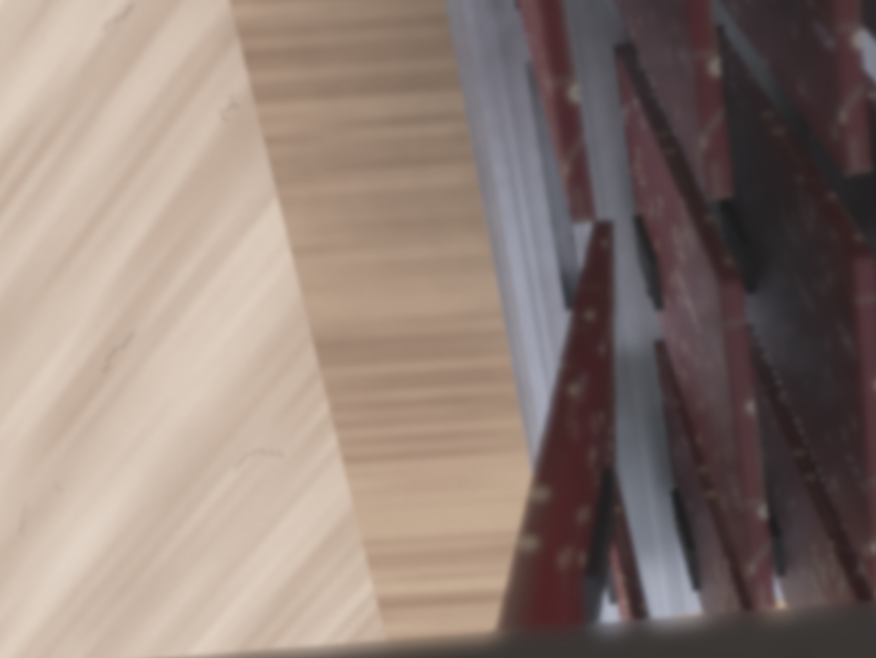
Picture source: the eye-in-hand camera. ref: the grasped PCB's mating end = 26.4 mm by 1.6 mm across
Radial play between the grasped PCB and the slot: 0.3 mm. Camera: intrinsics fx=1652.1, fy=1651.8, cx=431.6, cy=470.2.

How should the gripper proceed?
Swing the grasped PCB's back end 13° right and 5° to the near side, pivoting on its tip. Twist it 7° counterclockwise, as seen from its back end. Move the grasped PCB 0.6 mm left and 0.7 mm to the near side. Then guide it straight in.
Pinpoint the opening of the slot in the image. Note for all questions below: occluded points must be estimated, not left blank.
(556, 189)
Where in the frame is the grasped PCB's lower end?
(605, 366)
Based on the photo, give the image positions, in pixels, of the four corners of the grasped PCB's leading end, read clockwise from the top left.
(593, 218), (614, 219), (617, 498), (598, 497)
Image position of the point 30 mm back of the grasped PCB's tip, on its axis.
(557, 613)
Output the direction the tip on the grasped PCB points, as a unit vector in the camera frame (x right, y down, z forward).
[0.19, -0.59, 0.78]
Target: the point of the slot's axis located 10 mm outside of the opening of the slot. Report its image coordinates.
(564, 223)
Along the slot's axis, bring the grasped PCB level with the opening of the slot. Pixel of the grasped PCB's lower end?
(563, 194)
